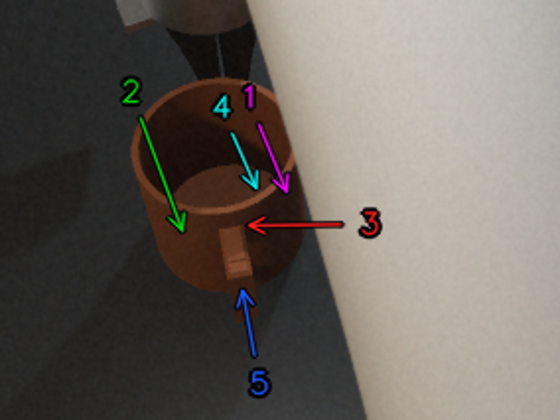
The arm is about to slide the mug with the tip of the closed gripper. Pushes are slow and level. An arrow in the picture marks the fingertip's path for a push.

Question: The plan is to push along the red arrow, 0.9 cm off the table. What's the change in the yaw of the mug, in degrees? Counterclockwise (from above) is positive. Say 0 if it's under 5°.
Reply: 0
